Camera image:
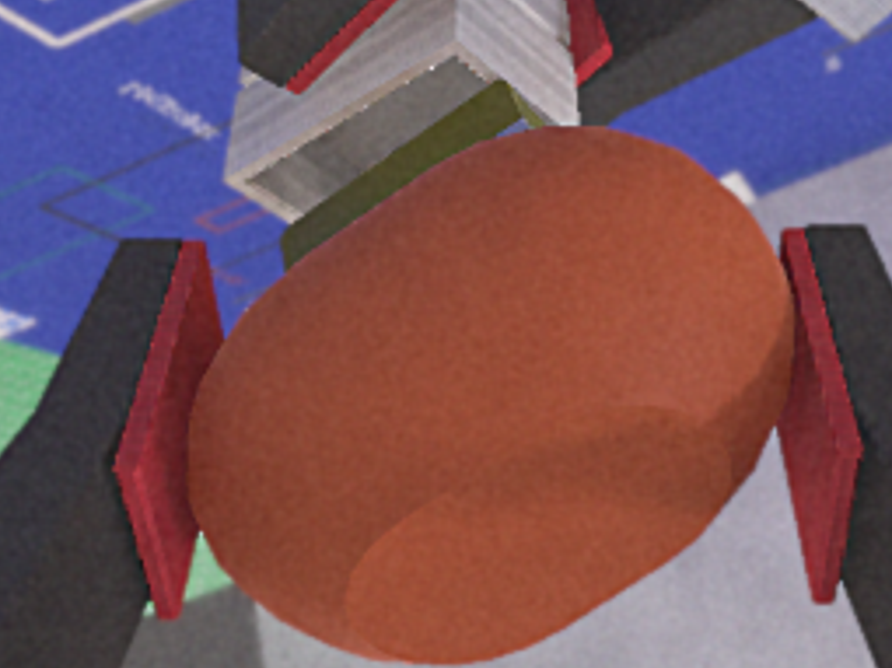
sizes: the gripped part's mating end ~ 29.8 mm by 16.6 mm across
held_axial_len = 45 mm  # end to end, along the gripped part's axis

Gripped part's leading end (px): (432, 193)
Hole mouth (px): (400, 161)
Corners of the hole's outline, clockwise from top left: (247, 181), (454, 58), (555, 141), (354, 250)
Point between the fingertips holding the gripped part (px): (497, 307)
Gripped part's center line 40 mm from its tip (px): (527, 494)
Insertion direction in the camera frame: [-0.05, -0.69, 0.72]
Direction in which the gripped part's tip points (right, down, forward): [-0.27, -0.54, 0.80]
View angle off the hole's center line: 50°
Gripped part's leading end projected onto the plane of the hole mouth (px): (432, 163)
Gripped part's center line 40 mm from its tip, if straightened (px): (425, 552)

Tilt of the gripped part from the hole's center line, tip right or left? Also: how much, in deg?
Left, 12°

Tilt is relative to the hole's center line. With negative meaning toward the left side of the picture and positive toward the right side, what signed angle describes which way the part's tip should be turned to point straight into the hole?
+12°

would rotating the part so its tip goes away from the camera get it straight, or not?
no

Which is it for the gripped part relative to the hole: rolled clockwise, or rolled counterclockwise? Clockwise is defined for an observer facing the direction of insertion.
Clockwise

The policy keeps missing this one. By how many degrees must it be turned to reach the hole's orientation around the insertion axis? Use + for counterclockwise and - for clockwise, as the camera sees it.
7°

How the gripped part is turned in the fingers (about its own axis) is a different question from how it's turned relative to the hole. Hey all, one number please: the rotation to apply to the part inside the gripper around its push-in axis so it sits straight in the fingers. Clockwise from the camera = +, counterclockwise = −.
32°

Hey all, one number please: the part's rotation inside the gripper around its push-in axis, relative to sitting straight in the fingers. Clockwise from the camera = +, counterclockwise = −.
-32°

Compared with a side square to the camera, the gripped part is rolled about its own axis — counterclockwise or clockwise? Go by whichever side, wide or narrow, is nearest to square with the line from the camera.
Counterclockwise
